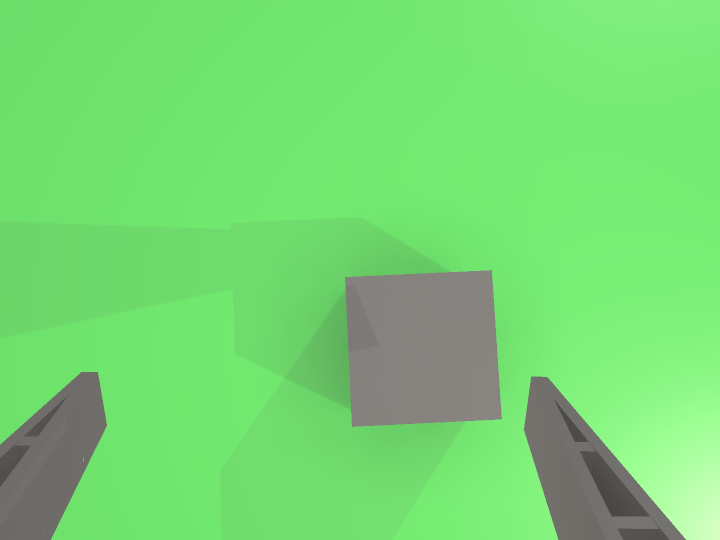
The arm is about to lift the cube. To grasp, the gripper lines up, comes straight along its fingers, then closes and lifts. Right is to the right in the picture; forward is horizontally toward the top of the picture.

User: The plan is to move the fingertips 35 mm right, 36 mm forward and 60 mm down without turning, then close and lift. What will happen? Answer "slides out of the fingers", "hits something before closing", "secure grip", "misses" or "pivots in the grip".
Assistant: secure grip

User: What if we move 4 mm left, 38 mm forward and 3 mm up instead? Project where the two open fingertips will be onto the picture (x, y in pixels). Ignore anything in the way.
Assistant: (86, 248) and (511, 253)

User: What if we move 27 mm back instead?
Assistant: (98, 510) and (530, 514)

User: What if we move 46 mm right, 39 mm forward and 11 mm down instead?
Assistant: (292, 251) and (682, 256)

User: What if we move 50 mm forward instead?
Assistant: (109, 202) and (522, 207)
